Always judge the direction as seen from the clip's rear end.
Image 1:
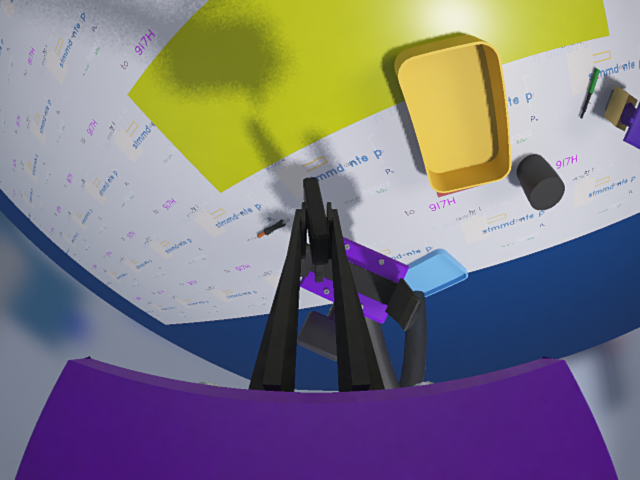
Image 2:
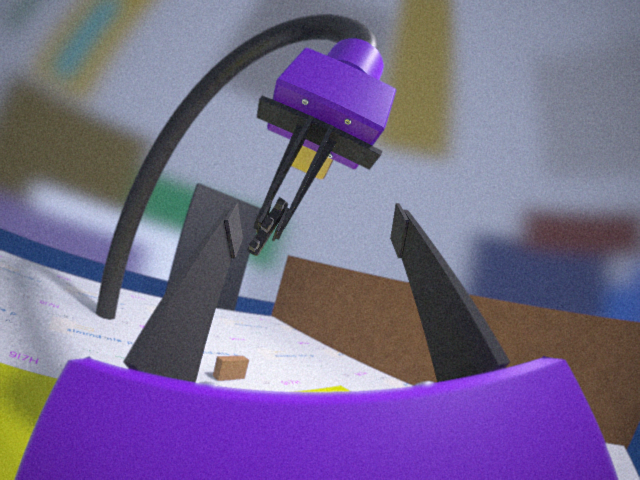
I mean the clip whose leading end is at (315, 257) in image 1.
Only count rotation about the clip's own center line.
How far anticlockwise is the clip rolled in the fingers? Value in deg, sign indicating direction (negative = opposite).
7
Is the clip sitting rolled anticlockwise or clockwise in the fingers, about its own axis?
Anticlockwise
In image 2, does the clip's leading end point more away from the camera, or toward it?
Toward
